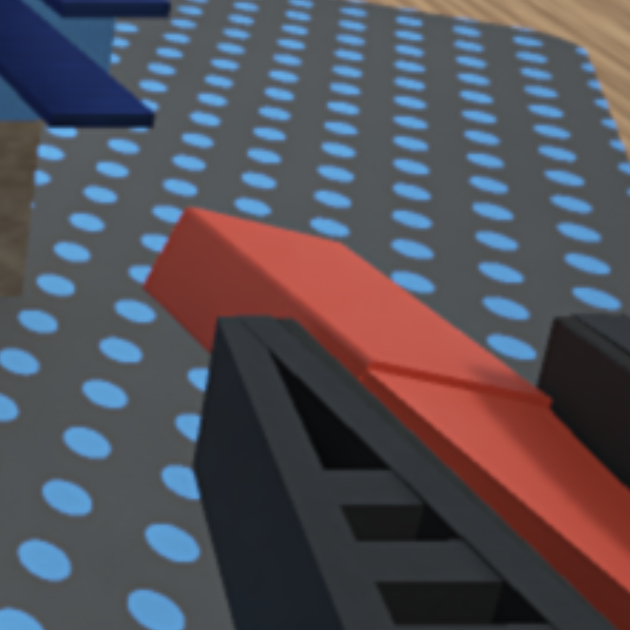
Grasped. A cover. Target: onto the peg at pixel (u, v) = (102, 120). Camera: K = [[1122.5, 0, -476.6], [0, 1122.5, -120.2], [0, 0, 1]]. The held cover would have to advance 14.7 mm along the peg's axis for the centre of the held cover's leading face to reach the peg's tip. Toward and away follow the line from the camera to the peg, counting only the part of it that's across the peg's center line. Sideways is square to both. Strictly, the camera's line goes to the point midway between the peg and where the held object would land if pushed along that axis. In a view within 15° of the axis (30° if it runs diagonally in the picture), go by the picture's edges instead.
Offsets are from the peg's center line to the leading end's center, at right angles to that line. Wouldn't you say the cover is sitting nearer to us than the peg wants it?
No
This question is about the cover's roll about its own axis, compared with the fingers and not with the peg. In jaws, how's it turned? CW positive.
+19.3°
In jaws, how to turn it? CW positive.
-19.3°
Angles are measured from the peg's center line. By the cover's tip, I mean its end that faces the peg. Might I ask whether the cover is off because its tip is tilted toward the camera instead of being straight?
Yes
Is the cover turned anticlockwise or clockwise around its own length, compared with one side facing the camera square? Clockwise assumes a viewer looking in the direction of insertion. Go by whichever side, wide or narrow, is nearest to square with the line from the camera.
anticlockwise
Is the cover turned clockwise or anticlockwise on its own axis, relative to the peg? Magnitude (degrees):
clockwise, 19.0°
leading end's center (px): [240, 264]
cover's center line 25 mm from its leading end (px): [562, 536]
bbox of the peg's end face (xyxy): [49, 113, 155, 128]
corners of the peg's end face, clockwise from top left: [51, 114], [155, 113], [153, 127], [49, 128]
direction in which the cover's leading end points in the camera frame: [-0.14, -0.31, 0.94]
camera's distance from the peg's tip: 11.6 cm
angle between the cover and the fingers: 9.5°
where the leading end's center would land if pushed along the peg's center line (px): [142, 170]
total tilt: 9.5°
